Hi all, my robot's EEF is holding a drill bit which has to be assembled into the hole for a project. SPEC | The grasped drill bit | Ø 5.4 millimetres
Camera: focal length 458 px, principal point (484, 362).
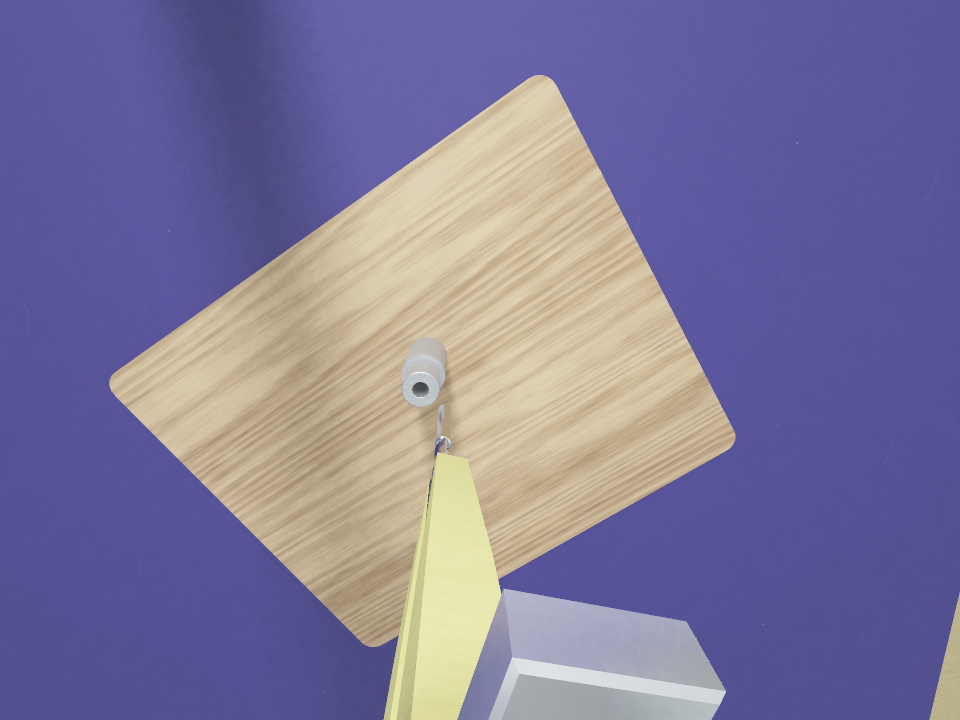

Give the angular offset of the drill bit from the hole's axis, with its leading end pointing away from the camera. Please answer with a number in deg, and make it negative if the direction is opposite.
+2
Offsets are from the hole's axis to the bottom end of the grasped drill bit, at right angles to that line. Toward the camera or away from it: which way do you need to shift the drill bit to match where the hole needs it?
Toward
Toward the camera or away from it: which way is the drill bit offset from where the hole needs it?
Away
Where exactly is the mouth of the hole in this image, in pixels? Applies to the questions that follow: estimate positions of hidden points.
(420, 389)
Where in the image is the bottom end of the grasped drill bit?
(445, 409)
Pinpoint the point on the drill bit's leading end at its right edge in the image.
(450, 410)
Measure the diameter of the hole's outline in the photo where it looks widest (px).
17
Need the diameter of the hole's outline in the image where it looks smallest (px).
15
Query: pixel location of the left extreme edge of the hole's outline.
(412, 388)
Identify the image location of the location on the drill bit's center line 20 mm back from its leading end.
(443, 429)
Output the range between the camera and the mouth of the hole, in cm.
19.8 cm
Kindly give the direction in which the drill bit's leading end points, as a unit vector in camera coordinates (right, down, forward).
[-0.06, -0.27, 0.96]
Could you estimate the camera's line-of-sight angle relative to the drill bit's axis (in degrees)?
21
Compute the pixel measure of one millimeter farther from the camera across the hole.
2.2
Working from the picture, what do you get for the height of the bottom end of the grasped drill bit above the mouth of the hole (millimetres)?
9
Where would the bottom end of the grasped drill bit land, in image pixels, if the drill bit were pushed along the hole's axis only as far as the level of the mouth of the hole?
(445, 401)
